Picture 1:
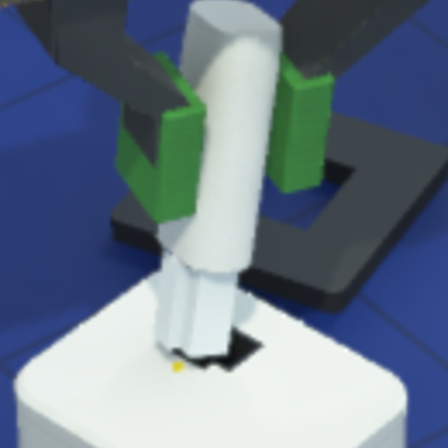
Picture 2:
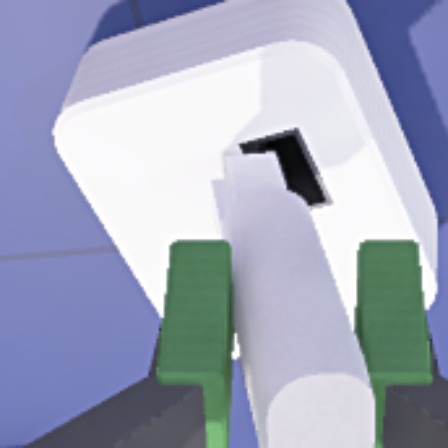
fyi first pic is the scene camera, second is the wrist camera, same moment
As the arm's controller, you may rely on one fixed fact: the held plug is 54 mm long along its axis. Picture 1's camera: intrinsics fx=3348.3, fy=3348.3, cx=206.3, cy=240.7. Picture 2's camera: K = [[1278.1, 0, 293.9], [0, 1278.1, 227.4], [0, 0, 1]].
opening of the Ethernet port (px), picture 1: (214, 340)
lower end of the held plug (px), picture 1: (190, 340)
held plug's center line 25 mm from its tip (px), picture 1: (211, 192)
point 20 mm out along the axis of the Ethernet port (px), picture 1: (213, 241)
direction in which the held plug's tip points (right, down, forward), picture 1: [-0.13, 0.91, 0.39]
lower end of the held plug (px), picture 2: (250, 191)
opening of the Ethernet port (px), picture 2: (287, 174)
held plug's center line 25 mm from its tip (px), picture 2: (278, 288)
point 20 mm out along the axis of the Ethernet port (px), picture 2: (272, 272)
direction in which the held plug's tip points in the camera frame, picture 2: [-0.16, -0.49, 0.86]
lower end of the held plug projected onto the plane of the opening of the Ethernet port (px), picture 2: (253, 179)
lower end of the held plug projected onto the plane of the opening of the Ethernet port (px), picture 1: (191, 353)

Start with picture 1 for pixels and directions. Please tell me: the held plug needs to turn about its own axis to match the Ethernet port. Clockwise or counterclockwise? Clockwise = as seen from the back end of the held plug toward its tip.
counterclockwise

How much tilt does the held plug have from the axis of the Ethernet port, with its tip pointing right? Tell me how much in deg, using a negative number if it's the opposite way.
-8

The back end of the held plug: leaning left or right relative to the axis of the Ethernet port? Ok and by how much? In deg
right, 8 degrees

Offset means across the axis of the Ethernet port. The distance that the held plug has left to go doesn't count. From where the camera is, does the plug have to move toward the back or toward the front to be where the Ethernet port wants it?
back

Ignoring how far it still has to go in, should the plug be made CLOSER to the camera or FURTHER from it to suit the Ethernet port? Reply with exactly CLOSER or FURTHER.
FURTHER

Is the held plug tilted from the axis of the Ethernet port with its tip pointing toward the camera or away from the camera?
toward

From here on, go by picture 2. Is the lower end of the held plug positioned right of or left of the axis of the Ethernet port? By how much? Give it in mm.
left, 4.5 mm
